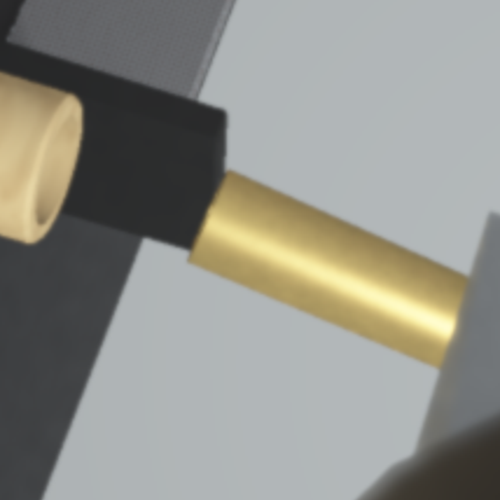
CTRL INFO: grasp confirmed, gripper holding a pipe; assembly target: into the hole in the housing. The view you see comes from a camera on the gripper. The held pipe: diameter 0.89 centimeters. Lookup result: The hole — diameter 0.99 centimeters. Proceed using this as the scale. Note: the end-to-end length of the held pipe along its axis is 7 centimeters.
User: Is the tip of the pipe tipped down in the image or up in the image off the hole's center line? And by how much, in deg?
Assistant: Up, 7 degrees
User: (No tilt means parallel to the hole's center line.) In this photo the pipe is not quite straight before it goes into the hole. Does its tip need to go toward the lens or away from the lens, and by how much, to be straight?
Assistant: Away from the lens, 9°
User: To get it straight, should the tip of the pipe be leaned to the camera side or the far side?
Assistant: Lean it 9° to the far side.
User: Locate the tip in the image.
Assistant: (207, 215)
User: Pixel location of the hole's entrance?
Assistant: (56, 170)
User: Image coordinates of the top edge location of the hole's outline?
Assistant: (73, 115)
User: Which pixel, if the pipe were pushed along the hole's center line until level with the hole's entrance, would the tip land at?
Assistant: (56, 169)
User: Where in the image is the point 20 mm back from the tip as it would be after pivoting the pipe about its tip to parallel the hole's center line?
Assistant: (430, 282)
